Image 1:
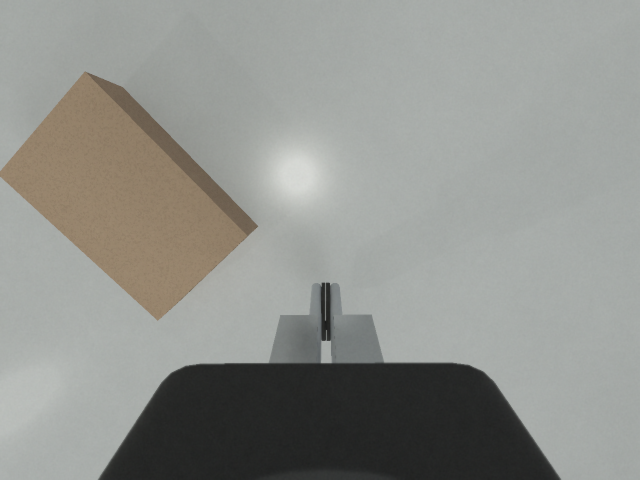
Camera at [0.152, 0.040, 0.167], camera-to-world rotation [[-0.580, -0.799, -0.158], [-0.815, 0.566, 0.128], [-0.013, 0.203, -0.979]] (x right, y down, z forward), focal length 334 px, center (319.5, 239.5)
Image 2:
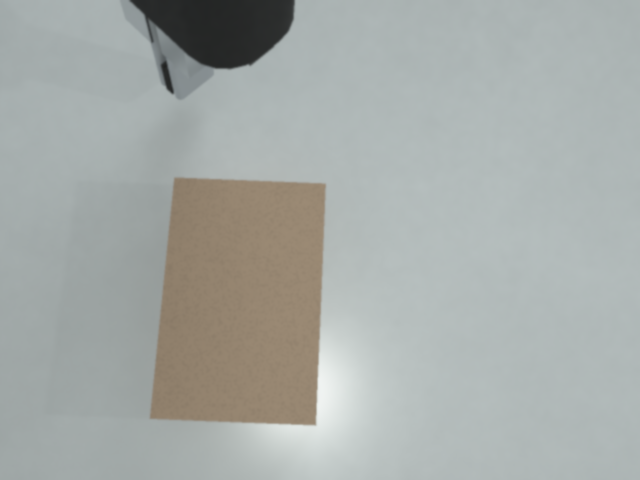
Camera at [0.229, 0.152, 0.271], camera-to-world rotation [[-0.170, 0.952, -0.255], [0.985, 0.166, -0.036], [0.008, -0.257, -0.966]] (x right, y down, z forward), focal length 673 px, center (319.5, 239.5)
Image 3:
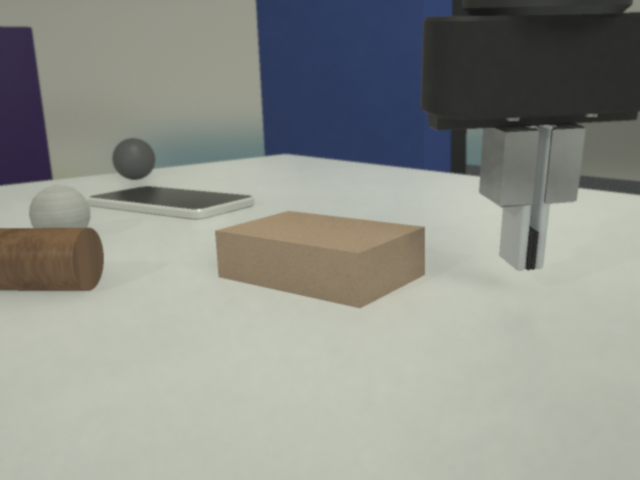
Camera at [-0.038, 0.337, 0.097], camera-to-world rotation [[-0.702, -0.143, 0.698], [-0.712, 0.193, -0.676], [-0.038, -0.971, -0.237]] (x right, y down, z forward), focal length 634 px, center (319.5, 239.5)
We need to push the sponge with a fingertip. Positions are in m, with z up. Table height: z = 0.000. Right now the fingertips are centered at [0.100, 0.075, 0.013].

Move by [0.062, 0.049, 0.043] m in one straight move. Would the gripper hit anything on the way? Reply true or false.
false

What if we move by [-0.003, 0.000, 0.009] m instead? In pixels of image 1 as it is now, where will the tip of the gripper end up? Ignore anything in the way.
[330, 314]

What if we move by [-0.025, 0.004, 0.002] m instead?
[348, 344]

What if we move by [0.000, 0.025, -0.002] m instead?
[285, 326]
